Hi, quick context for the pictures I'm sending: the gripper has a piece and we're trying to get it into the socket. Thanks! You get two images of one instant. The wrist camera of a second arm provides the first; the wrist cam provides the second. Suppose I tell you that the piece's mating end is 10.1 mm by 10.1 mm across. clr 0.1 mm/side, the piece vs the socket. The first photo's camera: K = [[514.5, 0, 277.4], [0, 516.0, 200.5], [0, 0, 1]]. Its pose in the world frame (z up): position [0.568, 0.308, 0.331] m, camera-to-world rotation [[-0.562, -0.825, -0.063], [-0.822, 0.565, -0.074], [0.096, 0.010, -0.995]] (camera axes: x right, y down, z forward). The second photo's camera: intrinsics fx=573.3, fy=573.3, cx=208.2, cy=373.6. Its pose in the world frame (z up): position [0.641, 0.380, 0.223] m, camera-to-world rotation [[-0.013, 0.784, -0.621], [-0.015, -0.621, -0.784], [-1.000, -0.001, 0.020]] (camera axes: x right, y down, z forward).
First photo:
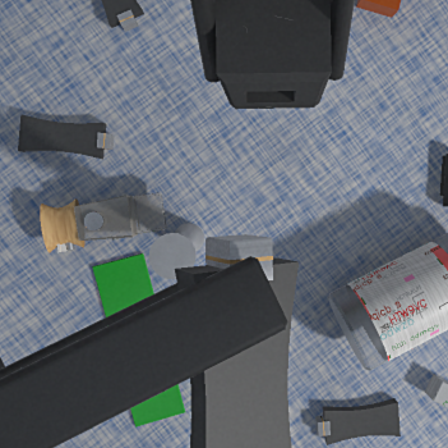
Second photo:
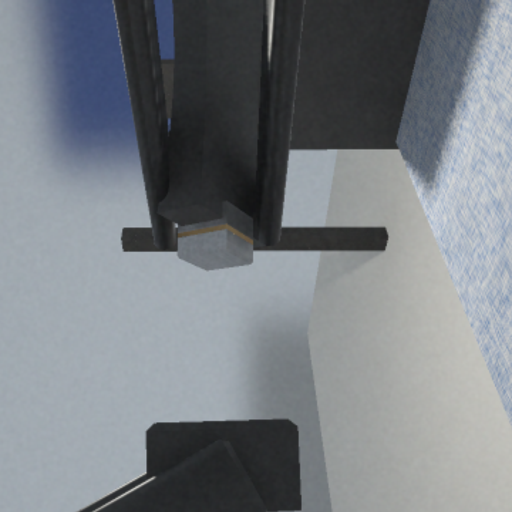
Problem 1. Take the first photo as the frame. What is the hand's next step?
Swing the piece's rear end 3° closer to the camera, pivoting on its tip. Roll it 35° counterclockwise, as seen from its rear end. Move the piece 7.1 mm right. Then slide it straight in.

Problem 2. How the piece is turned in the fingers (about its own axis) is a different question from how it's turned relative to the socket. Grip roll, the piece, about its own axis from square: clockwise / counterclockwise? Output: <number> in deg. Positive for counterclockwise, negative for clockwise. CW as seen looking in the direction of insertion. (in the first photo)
-29
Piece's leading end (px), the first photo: (238, 237)
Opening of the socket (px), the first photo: (270, 97)
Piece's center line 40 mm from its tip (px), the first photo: (241, 428)
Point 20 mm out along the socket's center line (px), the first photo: (272, 192)
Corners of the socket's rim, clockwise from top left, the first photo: (244, 91), (296, 90), (294, 102), (247, 102)
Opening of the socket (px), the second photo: (217, 421)
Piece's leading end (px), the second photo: (215, 261)
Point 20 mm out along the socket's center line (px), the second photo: (214, 317)
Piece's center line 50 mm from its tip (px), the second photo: (219, 4)
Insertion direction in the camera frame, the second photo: [0.03, 1.00, -0.09]
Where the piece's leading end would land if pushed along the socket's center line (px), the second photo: (220, 420)
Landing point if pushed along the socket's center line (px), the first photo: (236, 97)
